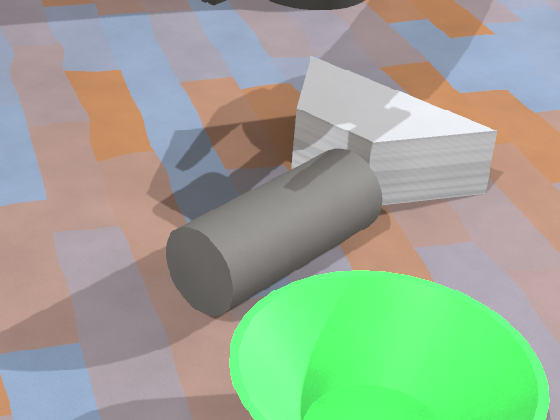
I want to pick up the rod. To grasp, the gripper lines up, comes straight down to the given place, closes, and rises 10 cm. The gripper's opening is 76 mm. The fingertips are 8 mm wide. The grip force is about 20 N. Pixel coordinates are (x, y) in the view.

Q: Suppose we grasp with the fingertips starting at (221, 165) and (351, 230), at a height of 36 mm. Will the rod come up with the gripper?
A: No.
